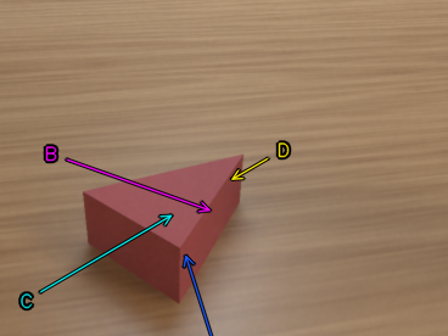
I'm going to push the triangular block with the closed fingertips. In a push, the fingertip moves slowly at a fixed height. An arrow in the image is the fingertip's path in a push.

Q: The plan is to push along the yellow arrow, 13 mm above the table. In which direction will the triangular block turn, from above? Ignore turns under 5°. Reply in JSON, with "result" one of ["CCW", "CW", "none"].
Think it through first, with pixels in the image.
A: The push goes from [267, 158] to [232, 179].
In the image, it goes mostly left.
The center of mass is at [171, 220]. Projected to the push's height, it's at [171, 214].
The push's line passes through the center of mass.
Pushing left, through the center of mass, slides it with almost no turn.
Answer: {"result": "none"}
